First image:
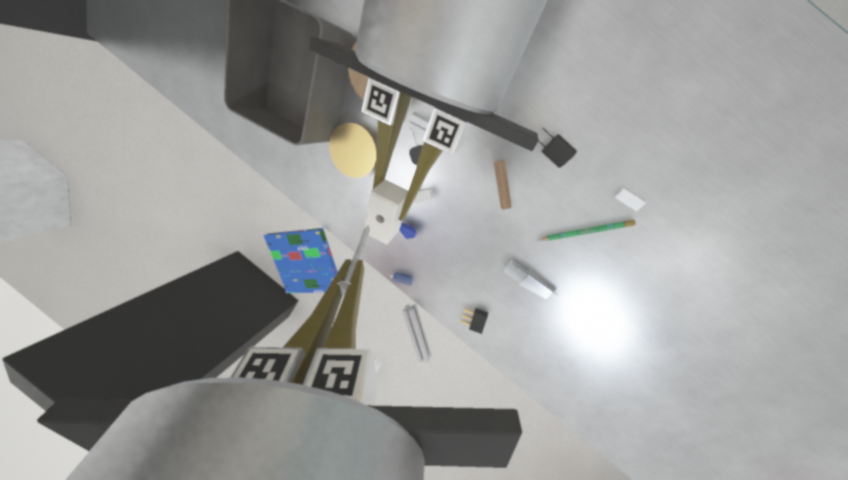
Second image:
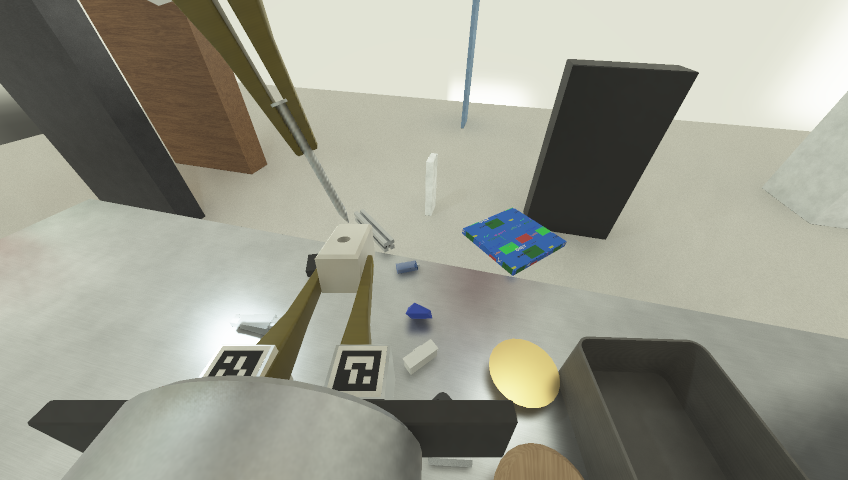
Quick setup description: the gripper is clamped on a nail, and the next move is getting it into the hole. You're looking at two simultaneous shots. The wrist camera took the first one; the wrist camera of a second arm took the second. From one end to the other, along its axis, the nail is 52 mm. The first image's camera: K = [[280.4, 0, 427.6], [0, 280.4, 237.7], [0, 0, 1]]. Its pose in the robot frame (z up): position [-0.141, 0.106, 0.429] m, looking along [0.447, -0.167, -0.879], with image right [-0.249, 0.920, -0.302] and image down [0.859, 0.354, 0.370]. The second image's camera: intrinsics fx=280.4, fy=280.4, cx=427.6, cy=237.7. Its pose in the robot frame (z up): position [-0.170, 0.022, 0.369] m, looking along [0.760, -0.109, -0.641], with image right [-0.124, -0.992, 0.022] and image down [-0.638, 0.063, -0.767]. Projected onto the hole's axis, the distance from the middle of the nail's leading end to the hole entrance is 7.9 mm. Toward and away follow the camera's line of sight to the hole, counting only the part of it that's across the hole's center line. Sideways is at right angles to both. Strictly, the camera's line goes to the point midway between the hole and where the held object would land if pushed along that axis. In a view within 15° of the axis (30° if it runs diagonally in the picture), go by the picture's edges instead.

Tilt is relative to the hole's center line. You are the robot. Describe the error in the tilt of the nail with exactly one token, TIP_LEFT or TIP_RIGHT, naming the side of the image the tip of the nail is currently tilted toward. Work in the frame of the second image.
TIP_RIGHT

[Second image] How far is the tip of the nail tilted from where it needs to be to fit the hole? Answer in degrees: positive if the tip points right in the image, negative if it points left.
+19°

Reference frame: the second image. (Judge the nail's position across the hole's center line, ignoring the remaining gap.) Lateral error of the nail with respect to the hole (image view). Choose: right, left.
Right
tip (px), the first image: (368, 225)
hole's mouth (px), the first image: (379, 219)
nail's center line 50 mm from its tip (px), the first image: (346, 285)
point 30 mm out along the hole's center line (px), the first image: (352, 247)
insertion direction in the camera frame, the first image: [0.35, -0.55, 0.76]
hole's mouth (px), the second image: (343, 239)
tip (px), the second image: (348, 222)
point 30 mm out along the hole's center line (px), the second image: (333, 174)
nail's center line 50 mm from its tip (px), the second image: (283, 108)
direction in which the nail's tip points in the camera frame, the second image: [0.31, 0.78, 0.54]
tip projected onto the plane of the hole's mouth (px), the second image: (350, 238)
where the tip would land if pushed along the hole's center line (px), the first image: (375, 218)

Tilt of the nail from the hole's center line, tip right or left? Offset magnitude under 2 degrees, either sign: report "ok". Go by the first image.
left

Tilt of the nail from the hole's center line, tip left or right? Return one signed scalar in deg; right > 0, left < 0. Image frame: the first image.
-14
